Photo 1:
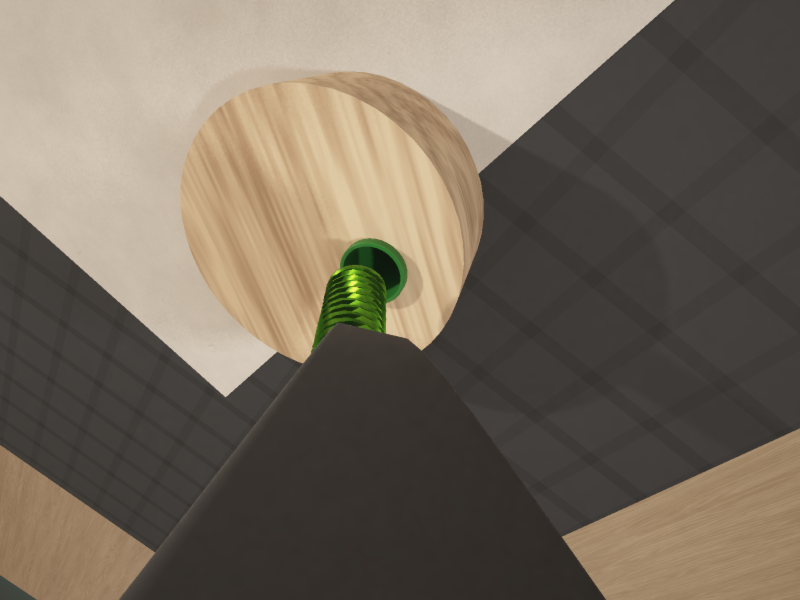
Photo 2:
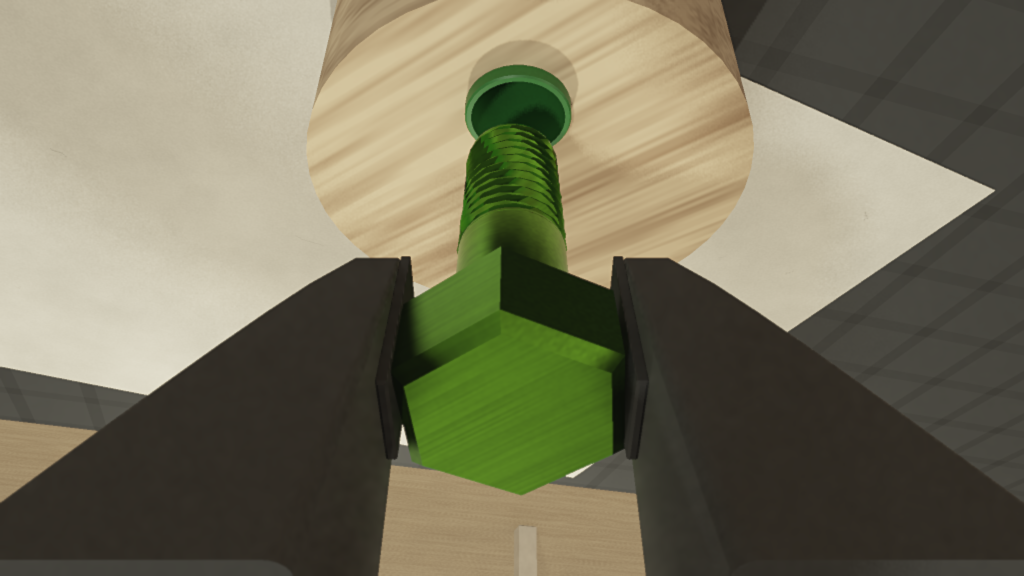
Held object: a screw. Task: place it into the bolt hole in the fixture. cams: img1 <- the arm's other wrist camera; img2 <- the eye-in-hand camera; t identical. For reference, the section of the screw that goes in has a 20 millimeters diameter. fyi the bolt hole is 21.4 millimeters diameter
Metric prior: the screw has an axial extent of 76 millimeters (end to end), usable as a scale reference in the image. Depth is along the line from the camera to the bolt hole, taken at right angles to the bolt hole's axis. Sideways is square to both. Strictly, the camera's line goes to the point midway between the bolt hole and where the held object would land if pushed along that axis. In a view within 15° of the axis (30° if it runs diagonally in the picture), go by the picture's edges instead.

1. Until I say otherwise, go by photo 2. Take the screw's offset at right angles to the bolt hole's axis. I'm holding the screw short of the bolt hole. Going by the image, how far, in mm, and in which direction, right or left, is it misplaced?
1.3 mm, left
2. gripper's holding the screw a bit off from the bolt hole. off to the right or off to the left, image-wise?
to the left
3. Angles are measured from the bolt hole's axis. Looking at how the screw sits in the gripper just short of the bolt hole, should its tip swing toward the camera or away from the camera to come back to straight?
Its tip should swing 18° toward the camera.
